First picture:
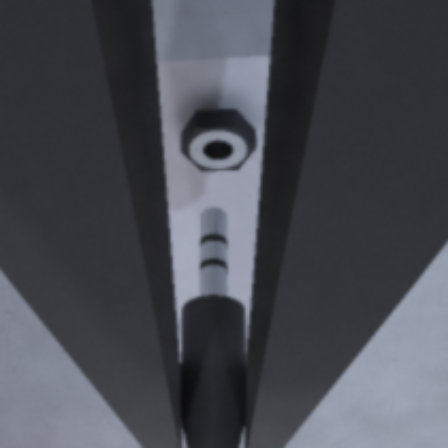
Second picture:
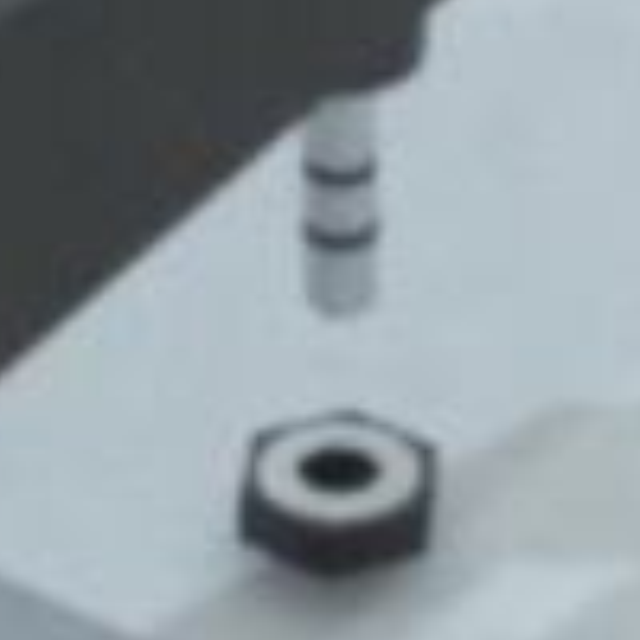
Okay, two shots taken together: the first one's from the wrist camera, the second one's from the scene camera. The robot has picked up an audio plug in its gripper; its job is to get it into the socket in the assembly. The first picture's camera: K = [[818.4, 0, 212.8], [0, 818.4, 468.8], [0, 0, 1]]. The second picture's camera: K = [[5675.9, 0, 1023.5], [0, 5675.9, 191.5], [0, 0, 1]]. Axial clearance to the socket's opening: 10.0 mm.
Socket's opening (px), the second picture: [338, 470]

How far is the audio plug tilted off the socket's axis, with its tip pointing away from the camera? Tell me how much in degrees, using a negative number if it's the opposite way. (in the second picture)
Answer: 1

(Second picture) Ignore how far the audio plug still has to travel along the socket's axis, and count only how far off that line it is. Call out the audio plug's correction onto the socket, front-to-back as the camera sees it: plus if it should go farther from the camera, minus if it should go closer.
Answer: +0.9 mm
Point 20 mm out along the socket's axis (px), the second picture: [343, 111]

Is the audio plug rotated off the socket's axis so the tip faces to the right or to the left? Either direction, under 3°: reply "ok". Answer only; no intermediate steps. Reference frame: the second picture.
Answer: ok
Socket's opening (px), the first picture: [218, 150]
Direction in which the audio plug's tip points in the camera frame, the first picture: [0.00, -0.95, 0.30]
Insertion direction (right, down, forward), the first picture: [0.00, -0.96, 0.28]
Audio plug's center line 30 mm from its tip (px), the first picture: [213, 433]
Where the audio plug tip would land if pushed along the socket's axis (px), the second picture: [338, 481]
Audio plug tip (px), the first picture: [213, 213]
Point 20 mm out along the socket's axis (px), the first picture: [218, 285]
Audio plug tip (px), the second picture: [340, 305]
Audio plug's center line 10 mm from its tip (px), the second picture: [339, 124]
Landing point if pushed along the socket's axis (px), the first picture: [213, 146]

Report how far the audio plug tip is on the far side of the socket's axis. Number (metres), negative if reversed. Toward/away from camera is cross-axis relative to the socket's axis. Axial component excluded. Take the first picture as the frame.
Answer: -0.0007

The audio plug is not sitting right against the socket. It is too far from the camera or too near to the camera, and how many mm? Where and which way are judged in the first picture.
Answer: Too near to the camera, by 0.7 mm.
